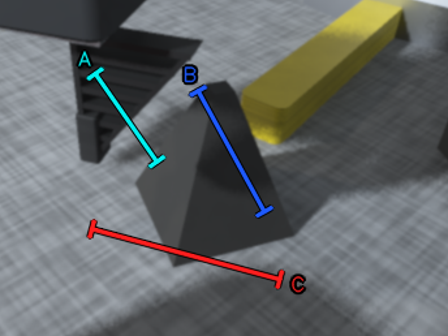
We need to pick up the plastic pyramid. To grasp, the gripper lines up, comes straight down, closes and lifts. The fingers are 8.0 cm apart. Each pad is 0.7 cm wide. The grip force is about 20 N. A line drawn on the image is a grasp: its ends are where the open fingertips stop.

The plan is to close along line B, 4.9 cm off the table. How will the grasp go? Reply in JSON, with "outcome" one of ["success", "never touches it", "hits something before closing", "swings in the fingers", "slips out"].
{"outcome": "success"}
